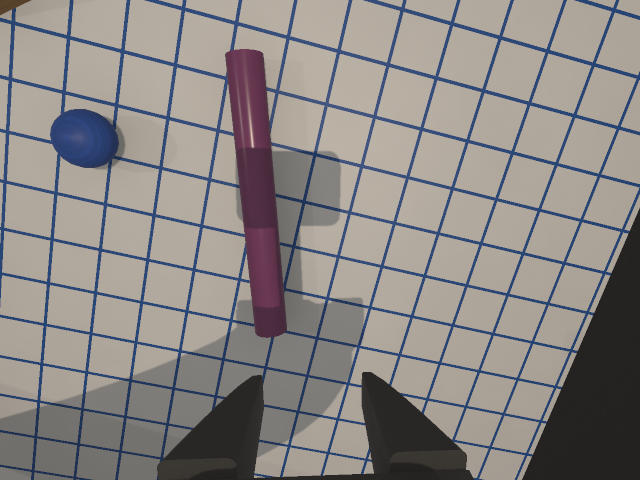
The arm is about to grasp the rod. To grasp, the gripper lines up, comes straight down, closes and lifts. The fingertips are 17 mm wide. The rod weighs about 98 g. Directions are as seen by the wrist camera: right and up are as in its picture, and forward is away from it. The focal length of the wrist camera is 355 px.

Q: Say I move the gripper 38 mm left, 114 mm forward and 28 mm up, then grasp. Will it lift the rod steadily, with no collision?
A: No.
